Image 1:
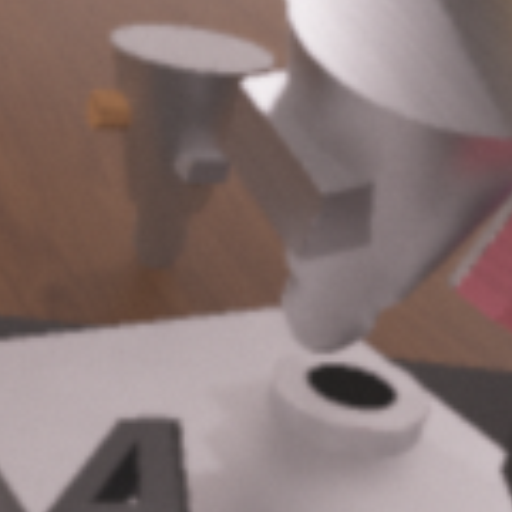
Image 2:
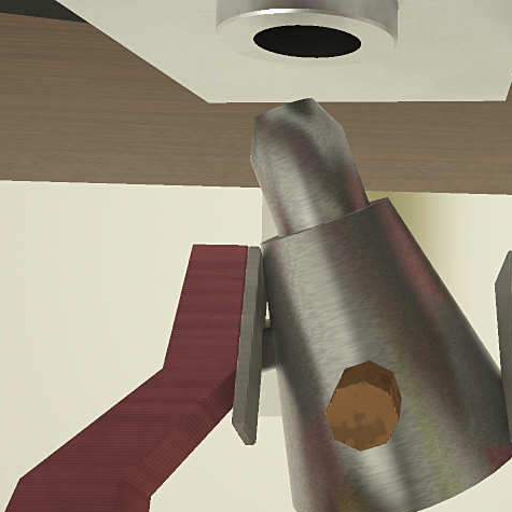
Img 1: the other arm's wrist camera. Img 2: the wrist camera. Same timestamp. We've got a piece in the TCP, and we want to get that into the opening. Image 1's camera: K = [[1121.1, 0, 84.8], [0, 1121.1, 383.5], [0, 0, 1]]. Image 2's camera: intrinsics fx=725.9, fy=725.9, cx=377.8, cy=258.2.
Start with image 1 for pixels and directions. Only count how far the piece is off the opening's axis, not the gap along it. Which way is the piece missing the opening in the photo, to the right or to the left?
It's missing it to the left.

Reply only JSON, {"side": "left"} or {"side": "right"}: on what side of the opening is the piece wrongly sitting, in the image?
{"side": "left"}

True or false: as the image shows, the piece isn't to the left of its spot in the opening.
False

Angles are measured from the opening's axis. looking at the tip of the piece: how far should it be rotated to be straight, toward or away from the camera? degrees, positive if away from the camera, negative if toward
-21°

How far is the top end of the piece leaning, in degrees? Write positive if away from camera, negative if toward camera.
-21°

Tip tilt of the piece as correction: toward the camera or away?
As correction, the tip should be tilted 21° toward the camera.

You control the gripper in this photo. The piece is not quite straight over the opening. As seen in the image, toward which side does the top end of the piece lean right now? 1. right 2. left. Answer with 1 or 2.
1

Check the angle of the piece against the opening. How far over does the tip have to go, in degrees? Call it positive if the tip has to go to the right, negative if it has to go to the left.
+7°
